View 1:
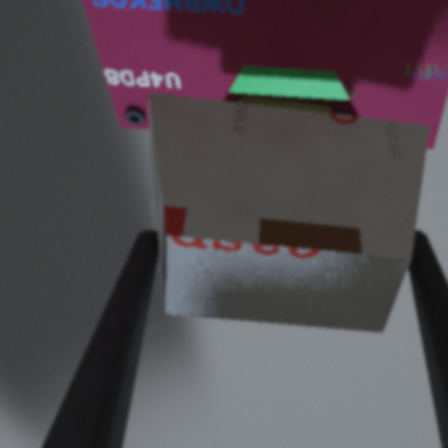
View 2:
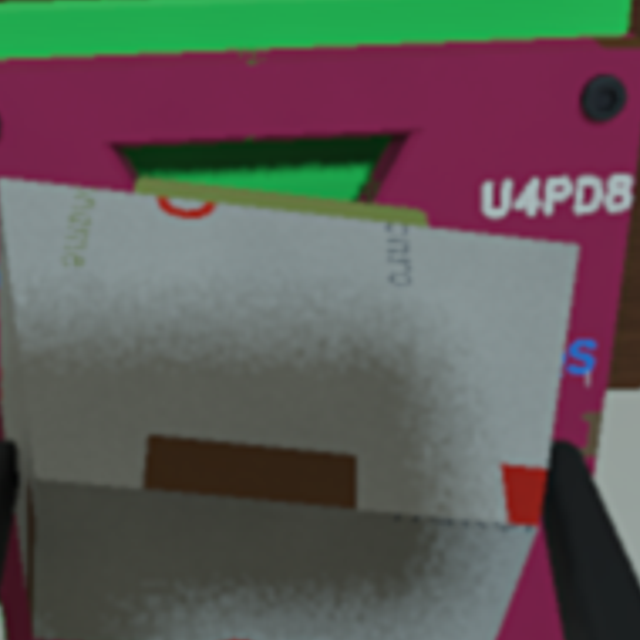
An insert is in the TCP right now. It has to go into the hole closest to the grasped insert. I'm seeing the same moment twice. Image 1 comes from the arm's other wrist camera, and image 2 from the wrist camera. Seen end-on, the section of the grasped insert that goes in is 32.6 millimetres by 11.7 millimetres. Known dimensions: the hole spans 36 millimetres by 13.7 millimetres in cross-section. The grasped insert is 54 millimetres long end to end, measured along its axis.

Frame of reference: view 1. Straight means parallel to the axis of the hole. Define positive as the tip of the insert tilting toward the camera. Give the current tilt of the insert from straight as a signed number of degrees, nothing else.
-12

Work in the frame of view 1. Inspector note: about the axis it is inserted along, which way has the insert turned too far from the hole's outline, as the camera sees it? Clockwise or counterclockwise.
clockwise

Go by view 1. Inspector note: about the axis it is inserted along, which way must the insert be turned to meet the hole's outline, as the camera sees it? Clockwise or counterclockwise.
counterclockwise

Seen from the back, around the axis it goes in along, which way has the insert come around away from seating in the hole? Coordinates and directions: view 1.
Clockwise

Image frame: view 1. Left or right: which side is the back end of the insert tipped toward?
Right

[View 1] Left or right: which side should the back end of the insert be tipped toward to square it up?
Left
